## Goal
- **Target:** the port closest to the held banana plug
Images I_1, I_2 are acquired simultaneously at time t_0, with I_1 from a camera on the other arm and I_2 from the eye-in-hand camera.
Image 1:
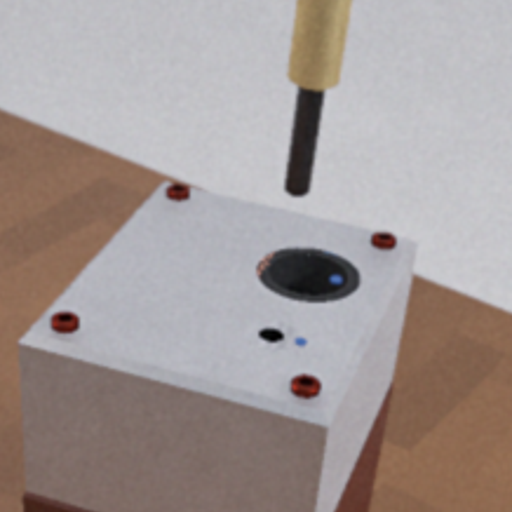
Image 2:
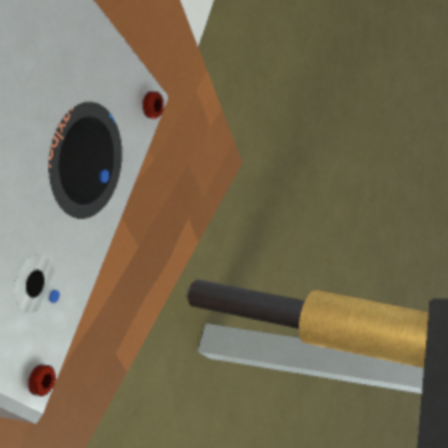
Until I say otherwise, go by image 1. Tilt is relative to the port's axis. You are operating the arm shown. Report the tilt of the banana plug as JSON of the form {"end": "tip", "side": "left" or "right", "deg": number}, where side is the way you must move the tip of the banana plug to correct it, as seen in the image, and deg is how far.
{"end": "tip", "side": "right", "deg": 2}
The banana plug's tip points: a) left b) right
a
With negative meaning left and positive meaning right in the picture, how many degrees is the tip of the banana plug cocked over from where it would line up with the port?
-2°
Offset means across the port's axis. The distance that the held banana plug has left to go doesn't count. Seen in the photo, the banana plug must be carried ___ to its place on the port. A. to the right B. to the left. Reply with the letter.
B
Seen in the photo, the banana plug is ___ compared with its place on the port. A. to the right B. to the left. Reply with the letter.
A
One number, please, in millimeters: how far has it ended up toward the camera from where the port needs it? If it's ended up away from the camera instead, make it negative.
-2.2 mm
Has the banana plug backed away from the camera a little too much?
Yes
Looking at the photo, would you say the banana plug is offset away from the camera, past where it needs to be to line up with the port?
Yes
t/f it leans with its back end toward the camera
true
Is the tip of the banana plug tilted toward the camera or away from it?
away
